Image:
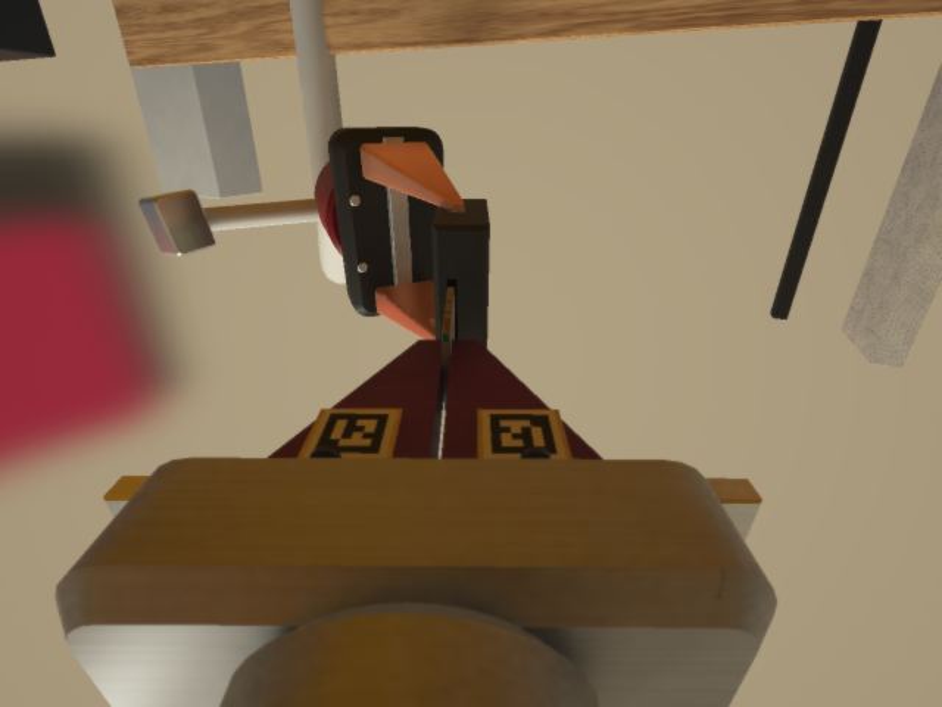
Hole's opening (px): [452, 314]
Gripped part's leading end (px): [451, 322]
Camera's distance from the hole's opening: 15.7 cm
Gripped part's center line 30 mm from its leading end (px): [447, 369]
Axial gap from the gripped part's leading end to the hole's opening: 7 mm

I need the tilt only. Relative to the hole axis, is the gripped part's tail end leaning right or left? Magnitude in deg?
0°
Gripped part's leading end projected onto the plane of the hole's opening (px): [452, 313]
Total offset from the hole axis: 1 mm
